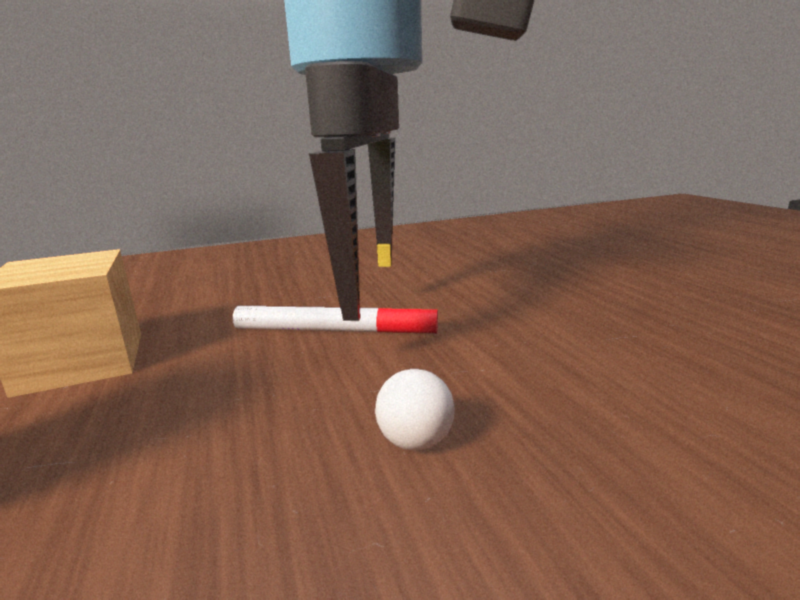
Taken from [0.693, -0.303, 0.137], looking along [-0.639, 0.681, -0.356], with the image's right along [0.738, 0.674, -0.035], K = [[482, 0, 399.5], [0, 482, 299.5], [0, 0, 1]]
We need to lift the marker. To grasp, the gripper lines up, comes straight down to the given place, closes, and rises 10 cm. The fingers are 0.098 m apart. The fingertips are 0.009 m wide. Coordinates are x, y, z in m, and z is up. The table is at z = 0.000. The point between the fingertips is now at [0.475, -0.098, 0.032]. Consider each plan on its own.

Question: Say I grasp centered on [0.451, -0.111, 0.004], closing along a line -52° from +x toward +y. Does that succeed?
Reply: Yes.

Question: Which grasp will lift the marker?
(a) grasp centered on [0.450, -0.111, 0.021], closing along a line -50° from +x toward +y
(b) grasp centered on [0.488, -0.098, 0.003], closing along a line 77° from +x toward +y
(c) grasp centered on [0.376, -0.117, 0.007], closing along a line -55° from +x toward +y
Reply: (b)

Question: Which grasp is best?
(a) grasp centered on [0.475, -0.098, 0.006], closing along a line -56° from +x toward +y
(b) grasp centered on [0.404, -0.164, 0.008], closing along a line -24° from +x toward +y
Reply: (a)

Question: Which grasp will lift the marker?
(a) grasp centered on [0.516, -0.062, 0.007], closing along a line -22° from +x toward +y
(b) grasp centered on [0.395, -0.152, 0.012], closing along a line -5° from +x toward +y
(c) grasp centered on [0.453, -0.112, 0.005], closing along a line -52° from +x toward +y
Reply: (c)

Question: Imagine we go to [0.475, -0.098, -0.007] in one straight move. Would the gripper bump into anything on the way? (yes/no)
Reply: yes

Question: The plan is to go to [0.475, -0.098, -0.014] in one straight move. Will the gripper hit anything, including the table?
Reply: Yes.

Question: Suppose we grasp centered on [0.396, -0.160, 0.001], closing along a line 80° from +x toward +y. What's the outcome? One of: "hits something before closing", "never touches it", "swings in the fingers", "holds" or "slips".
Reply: hits something before closing
